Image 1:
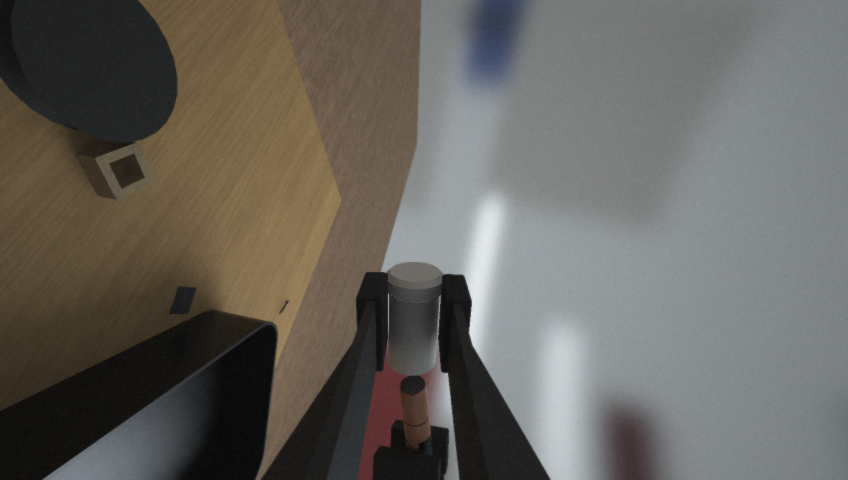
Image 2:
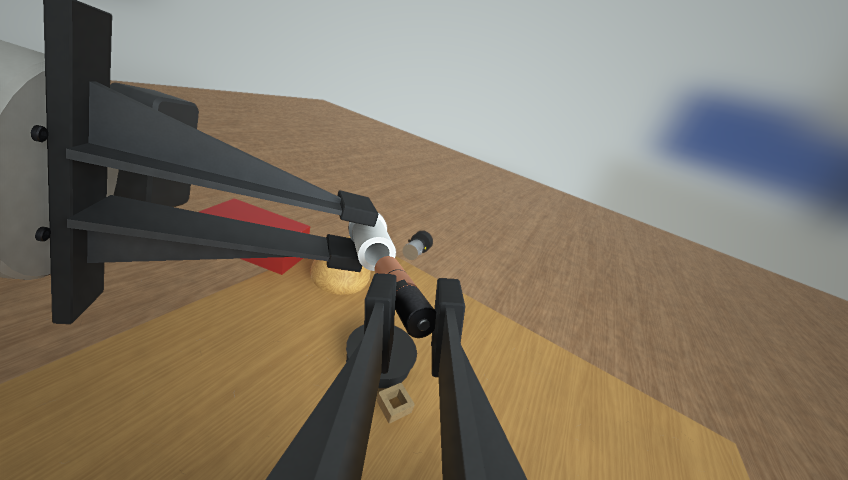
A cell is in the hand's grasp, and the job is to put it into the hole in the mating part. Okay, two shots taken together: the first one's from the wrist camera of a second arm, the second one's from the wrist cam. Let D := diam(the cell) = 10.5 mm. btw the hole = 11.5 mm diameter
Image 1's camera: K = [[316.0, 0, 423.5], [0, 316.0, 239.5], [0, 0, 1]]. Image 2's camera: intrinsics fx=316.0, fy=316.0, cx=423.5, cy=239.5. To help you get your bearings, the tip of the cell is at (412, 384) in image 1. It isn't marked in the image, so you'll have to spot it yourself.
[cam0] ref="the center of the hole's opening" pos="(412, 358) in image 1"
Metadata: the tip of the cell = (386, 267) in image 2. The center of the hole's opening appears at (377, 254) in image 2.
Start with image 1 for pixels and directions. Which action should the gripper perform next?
Tilt the cell's tail end 7° left, pivoting on its tip. Move the cell 0.6 mm left and 1.7 mm to the near side. Then slide it straight in.
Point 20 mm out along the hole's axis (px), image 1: (410, 402)
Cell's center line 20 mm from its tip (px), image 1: (416, 423)
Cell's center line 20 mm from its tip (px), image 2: (400, 288)
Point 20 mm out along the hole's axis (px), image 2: (385, 276)
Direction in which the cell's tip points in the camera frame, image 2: [-0.35, -0.30, 0.89]
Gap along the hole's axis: 12.8 mm
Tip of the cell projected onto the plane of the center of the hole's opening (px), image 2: (381, 253)
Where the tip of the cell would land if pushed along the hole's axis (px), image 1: (413, 355)

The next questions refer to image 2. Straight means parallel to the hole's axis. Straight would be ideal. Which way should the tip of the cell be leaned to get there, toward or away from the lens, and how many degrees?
Toward the lens, 5°

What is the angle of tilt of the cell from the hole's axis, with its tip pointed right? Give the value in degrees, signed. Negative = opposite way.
-5
